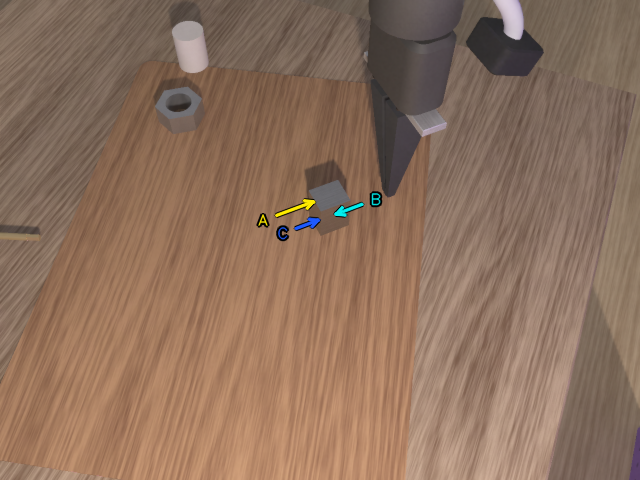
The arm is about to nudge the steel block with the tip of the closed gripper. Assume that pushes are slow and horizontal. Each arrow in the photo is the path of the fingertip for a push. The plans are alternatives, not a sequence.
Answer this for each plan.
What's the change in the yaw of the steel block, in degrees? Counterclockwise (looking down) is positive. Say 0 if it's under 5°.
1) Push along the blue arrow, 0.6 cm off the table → 0
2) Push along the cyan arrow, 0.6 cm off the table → 0
